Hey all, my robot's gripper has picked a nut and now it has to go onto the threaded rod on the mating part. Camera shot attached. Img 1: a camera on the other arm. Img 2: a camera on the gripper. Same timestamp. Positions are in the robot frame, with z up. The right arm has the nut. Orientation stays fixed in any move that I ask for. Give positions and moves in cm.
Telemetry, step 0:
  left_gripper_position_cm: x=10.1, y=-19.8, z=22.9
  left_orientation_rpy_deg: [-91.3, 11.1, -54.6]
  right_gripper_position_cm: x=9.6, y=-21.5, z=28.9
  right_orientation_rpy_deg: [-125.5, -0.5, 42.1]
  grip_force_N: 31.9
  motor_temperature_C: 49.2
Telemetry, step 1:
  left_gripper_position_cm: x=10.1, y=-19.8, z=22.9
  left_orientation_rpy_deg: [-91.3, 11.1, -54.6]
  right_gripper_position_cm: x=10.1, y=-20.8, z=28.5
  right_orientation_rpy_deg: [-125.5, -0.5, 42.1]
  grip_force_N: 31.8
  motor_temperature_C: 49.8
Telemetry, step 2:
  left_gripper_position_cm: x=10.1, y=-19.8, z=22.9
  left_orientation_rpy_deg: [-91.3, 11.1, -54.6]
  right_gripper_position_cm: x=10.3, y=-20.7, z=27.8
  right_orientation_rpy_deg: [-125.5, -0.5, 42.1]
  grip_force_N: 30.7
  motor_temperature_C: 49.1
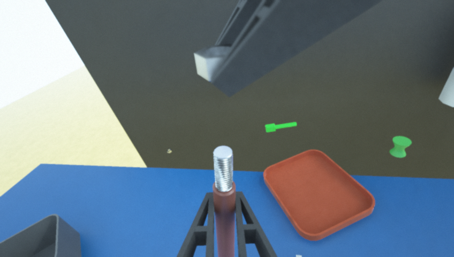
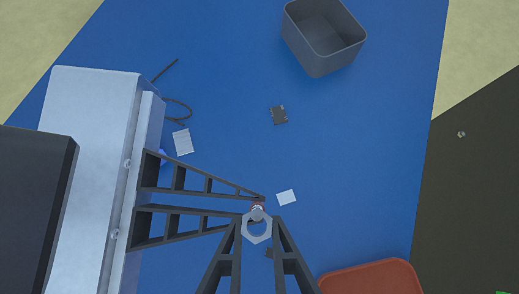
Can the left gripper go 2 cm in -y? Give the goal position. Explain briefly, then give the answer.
Now at x=10.1, y=-19.8, z=22.9
Move by x=0.0, y=-2.0, z=0.0
x: 10.1 + 0.0 = 10.1
y: -19.8 - 2.0 = -21.8
z: 22.9 + 0.0 = 22.9
Answer: x=10.1, y=-21.8, z=22.9
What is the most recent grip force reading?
30.7 N
